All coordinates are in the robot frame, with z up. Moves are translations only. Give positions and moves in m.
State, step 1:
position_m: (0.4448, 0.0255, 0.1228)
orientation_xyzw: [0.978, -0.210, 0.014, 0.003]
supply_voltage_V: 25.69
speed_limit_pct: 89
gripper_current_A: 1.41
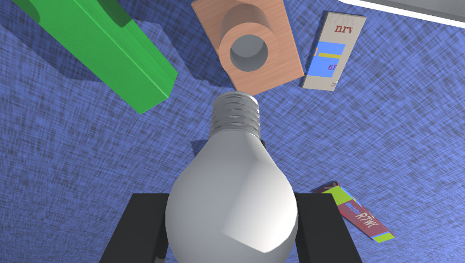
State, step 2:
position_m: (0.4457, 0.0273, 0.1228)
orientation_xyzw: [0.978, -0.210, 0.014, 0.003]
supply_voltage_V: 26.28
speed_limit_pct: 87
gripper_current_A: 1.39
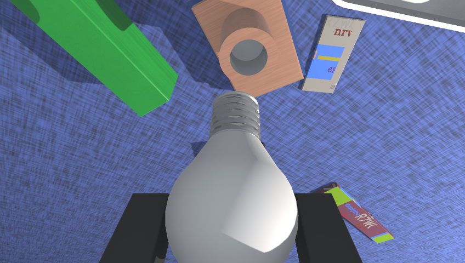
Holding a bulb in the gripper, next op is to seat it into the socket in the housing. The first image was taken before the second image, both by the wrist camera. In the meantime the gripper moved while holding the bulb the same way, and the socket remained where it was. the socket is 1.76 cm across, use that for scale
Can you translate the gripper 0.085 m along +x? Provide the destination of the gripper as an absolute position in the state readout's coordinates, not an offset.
(0.5307, 0.0273, 0.1228)

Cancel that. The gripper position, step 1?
(0.4448, 0.0255, 0.1228)

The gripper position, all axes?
(0.4457, 0.0273, 0.1228)
